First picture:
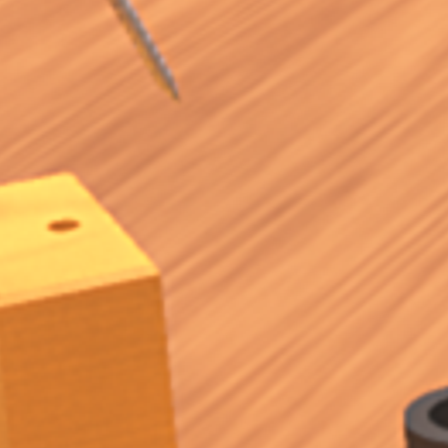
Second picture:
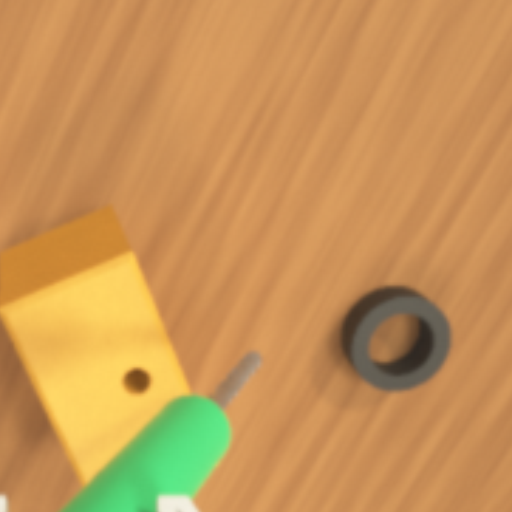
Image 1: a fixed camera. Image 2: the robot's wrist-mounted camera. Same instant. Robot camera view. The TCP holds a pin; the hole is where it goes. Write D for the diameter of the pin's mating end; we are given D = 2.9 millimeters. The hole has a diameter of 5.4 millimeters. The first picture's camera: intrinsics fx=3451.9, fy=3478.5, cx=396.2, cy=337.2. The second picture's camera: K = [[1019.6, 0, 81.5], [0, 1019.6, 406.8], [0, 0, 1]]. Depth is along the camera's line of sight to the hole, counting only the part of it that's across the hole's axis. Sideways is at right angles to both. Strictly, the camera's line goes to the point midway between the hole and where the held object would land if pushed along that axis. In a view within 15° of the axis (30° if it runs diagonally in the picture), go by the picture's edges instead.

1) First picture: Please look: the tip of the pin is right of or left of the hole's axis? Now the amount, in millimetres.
19.7 mm right
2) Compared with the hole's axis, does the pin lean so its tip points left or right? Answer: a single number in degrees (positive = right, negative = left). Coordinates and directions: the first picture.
24.7
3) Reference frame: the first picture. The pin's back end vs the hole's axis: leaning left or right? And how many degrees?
24.7 degrees left
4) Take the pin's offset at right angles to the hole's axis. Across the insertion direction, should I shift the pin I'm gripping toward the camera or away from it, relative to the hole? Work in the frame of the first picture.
I should shift it toward the camera.
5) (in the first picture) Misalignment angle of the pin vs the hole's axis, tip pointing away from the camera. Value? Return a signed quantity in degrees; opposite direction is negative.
-7.3
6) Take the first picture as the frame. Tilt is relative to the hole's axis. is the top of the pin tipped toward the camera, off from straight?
no
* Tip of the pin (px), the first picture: [179, 103]
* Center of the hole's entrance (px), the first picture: [63, 225]
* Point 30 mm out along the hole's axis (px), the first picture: [43, 40]
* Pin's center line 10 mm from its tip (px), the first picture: [146, 48]
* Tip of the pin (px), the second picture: [258, 352]
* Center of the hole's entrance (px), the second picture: [136, 381]
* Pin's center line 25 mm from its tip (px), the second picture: [220, 397]
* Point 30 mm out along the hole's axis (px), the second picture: [158, 452]
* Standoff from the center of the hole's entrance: 15.1 mm
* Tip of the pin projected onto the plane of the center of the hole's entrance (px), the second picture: [240, 324]
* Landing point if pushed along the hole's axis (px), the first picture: [187, 194]
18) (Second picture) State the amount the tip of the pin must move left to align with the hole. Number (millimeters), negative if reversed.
21.2
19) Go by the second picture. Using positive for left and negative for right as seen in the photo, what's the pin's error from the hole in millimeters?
-21.2 mm
